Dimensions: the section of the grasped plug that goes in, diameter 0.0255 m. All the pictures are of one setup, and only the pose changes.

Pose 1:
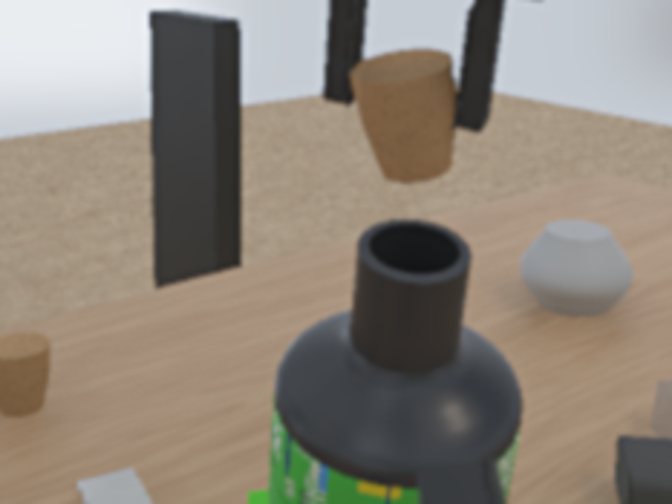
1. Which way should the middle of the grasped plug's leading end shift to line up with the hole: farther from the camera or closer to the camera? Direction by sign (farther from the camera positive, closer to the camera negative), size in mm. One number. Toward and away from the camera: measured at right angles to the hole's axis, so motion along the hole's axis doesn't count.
+1
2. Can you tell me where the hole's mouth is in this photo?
(414, 248)

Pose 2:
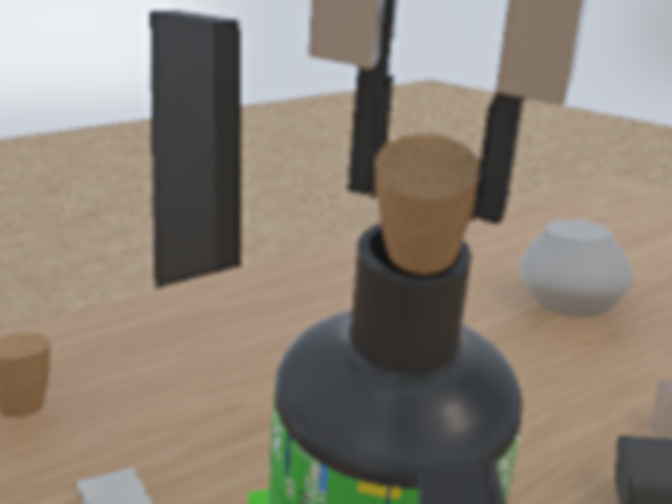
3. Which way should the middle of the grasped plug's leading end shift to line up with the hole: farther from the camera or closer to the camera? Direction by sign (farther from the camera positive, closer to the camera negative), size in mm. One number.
+3
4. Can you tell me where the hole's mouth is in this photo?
(414, 248)

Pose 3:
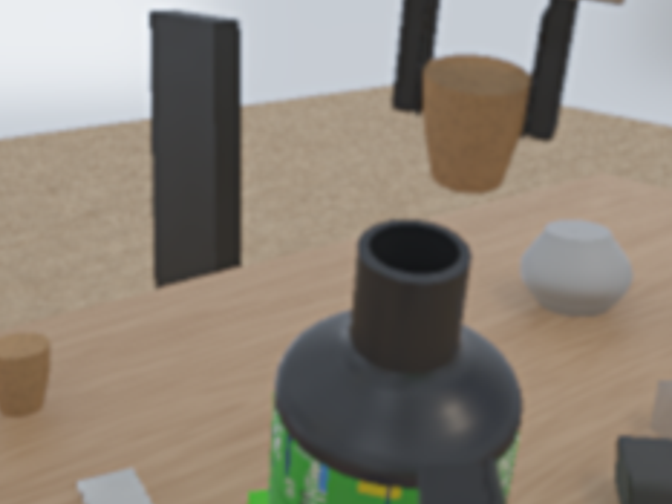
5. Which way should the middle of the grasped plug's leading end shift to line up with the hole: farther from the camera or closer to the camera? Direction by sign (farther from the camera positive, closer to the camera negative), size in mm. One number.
+4
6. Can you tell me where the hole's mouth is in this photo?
(414, 248)

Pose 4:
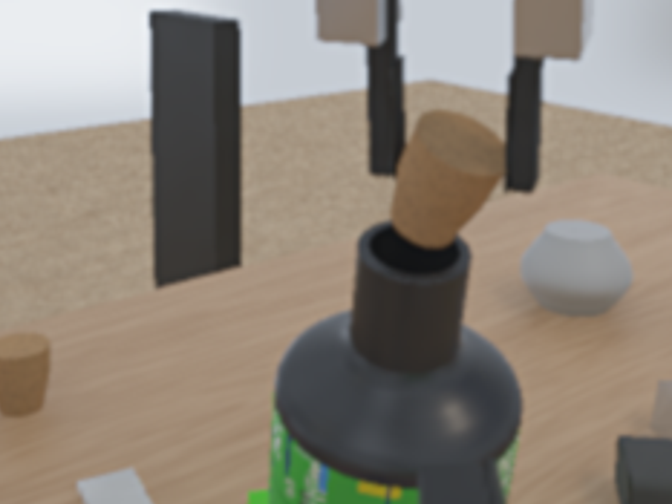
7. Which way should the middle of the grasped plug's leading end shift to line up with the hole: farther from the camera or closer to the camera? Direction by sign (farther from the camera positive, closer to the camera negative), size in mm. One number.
-3
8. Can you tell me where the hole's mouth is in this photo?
(414, 248)
